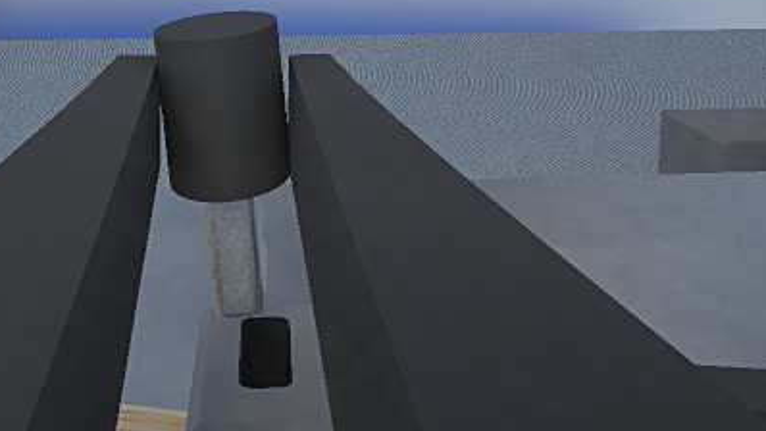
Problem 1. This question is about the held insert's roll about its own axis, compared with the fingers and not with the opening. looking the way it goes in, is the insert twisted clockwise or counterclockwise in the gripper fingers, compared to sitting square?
clockwise
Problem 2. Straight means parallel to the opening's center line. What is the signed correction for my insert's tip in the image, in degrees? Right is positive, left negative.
-4°
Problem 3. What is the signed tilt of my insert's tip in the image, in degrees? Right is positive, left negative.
4°
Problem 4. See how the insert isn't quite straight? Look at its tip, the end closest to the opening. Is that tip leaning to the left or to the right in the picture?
Right
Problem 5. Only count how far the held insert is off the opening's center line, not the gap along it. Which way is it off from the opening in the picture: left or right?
Left
